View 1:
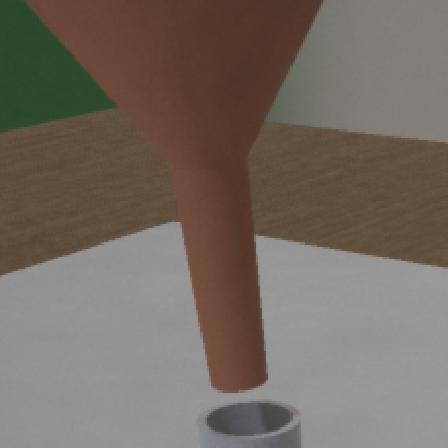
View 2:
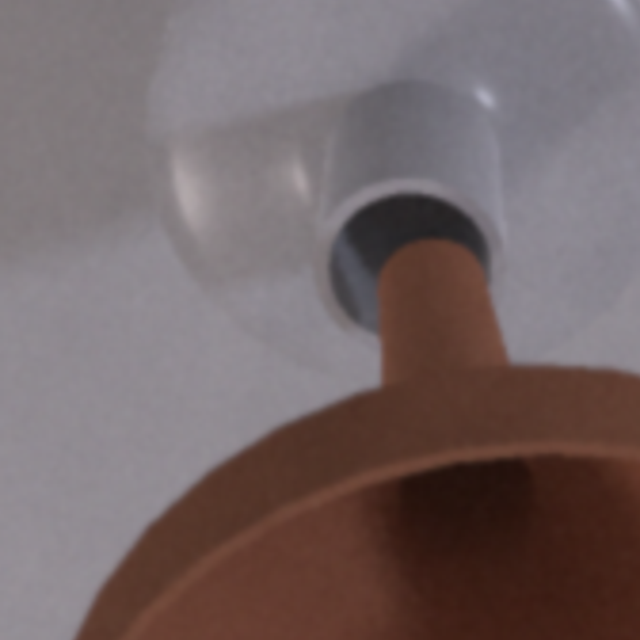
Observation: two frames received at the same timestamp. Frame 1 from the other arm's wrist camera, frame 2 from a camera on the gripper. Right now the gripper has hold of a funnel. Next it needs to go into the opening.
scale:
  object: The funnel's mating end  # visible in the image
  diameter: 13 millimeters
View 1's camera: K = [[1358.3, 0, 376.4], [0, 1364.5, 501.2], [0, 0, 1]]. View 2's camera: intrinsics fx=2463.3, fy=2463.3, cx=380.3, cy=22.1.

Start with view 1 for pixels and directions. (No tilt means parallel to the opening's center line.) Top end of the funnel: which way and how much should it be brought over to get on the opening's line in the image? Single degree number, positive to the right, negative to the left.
4°

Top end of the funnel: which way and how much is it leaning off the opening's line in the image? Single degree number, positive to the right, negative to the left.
-4°

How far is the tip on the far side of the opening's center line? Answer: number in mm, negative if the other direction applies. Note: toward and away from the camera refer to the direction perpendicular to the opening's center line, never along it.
-2

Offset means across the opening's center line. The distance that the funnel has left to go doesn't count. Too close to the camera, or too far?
Too close.
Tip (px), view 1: (239,381)
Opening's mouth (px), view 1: (249,418)
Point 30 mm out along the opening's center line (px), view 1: (239,259)
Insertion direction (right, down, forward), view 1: [0.02, 0.90, 0.43]
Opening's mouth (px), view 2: (410,268)
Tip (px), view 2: (432,288)
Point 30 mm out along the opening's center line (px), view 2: (407,407)
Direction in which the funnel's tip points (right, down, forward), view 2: [-0.05, -0.32, 0.94]
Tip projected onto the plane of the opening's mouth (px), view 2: (431,254)
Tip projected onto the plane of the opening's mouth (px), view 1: (242,423)
